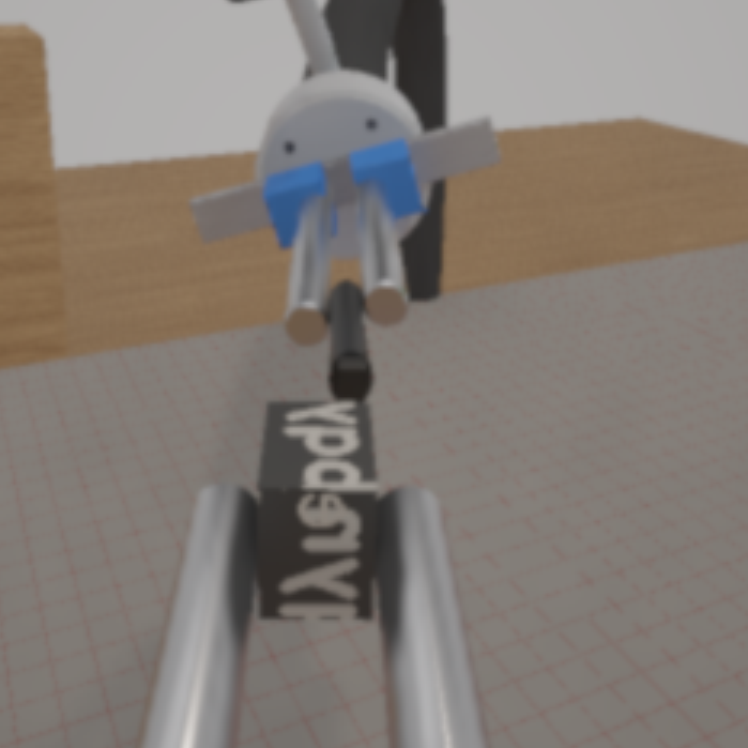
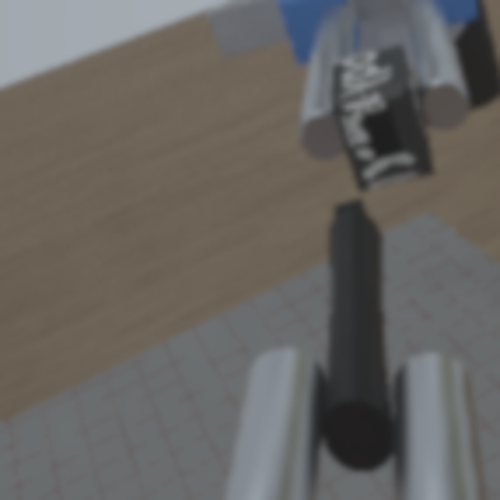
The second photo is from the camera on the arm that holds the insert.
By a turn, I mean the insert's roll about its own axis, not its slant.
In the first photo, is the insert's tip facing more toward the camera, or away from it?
toward
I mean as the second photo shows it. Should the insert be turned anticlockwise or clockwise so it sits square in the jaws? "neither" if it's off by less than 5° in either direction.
clockwise
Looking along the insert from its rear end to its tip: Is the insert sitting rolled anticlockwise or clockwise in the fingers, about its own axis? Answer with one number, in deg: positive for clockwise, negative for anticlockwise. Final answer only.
-18
